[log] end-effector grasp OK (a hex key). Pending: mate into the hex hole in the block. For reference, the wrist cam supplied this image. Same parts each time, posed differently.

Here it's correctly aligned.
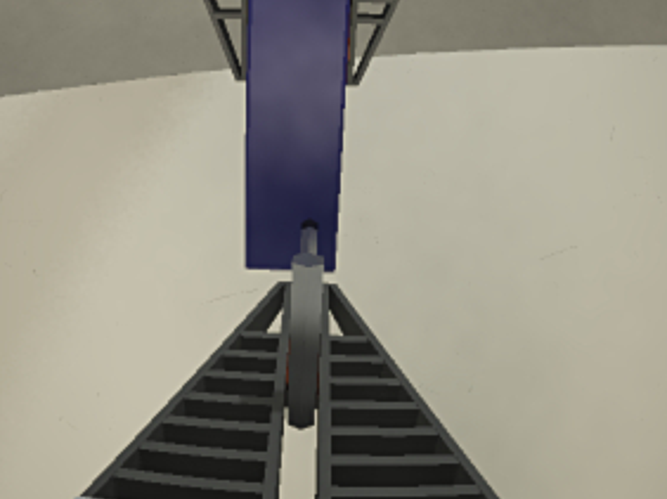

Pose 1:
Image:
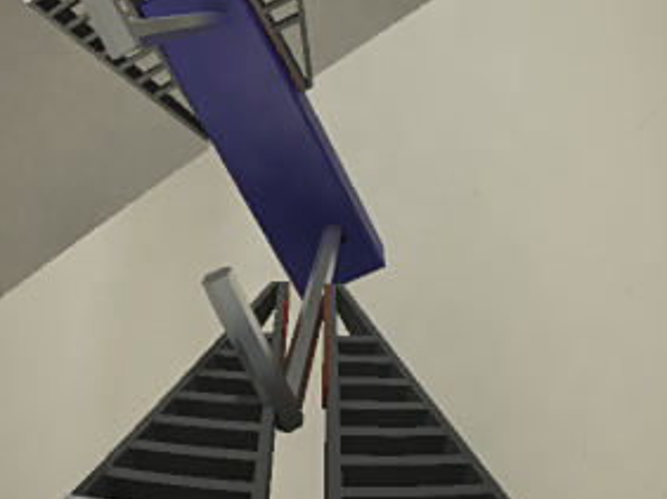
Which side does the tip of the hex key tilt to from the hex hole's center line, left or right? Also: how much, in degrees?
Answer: Right, 3.6°
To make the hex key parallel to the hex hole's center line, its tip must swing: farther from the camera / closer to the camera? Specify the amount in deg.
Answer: Farther, 1.2°
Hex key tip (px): (332, 230)
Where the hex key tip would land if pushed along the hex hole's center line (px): (333, 228)

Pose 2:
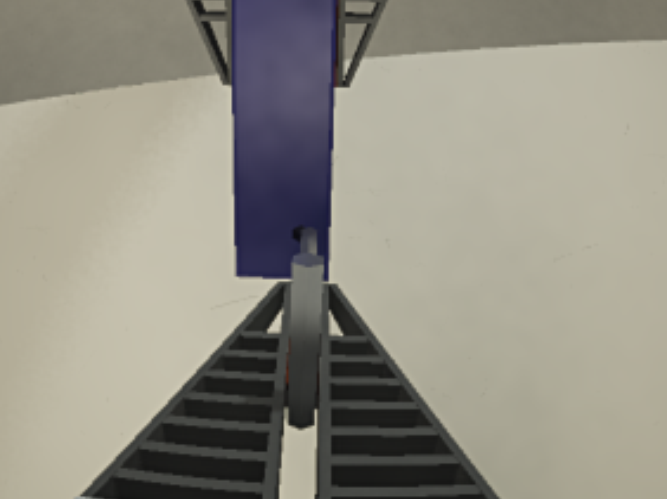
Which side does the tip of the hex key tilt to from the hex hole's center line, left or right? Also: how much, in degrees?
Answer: Left, 1.6°
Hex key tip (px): (309, 234)
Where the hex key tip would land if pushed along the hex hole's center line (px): (309, 234)

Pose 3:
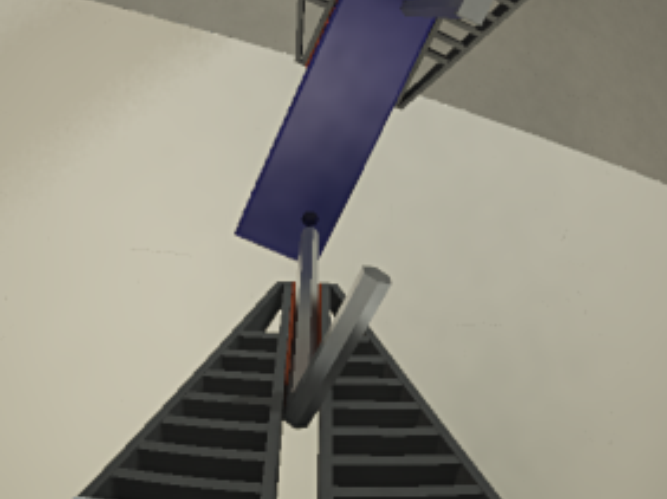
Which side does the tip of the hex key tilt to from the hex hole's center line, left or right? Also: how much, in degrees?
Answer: 0.0°
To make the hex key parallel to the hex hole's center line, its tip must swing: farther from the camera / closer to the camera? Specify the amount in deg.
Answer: Farther, 0.4°
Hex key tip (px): (309, 234)
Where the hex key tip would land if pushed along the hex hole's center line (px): (310, 219)
